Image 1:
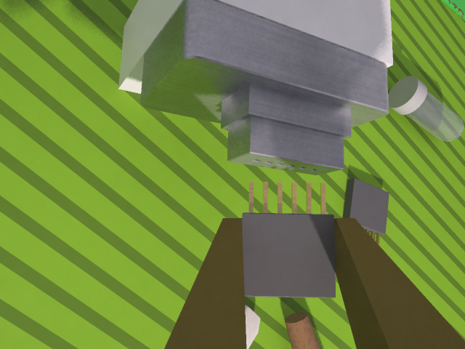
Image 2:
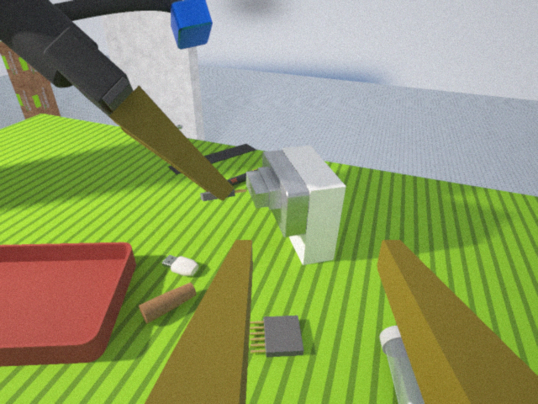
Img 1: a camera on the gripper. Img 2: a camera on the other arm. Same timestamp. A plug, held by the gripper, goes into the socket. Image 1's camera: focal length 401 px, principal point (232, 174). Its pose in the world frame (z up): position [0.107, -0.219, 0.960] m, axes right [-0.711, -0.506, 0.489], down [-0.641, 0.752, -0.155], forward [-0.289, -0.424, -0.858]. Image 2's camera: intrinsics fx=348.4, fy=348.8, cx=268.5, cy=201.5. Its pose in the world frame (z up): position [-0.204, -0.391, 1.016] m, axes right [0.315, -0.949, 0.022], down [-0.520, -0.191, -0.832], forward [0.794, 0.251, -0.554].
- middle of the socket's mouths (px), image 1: (286, 165)
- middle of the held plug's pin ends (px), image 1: (287, 182)
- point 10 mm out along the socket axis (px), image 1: (286, 193)
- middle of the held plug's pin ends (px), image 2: (244, 190)
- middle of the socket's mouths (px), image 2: (250, 189)
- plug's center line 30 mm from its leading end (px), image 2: (211, 195)
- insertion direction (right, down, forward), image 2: [0.97, -0.13, 0.23]
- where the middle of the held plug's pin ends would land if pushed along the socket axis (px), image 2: (250, 189)
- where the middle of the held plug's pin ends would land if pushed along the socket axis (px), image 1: (287, 165)
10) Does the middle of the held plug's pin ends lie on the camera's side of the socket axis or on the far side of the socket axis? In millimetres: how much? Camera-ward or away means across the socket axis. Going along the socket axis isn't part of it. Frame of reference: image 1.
camera's side, 0.1 mm
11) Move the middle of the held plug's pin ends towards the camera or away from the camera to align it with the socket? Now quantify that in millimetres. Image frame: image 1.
away, 0.1 mm
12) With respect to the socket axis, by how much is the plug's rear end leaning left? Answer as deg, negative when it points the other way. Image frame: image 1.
0
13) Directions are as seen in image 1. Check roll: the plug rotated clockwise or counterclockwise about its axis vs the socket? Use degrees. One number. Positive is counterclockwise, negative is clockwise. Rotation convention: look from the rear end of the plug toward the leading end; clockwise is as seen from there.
29
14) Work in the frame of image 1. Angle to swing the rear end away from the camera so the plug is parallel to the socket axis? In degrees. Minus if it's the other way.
-2
